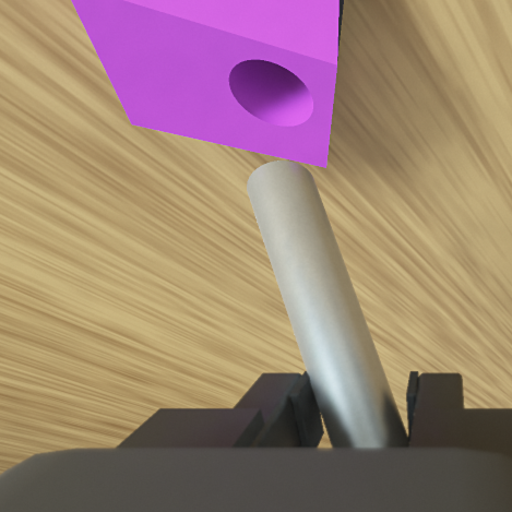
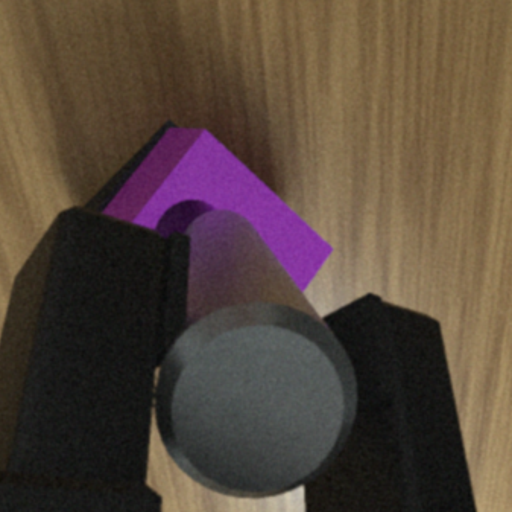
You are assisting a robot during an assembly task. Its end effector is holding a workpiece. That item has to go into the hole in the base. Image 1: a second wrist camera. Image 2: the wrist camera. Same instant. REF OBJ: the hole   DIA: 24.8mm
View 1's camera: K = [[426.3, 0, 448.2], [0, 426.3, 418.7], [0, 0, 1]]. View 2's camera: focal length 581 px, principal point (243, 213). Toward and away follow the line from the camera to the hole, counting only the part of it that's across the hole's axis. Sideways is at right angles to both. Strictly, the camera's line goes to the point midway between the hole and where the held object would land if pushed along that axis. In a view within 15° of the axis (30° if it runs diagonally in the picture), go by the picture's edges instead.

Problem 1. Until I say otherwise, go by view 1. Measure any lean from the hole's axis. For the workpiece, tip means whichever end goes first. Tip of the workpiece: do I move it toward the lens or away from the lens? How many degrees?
Toward the lens, 13°
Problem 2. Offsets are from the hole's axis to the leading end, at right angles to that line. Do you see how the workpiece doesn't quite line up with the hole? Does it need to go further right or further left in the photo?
It needs to go further left.
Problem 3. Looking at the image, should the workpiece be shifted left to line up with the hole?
Yes
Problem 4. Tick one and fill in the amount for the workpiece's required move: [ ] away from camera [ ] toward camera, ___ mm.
Toward camera, 1 mm
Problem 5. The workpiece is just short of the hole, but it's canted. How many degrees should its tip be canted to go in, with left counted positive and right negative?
-17°
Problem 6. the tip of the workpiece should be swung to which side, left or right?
right
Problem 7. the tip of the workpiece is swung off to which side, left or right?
left
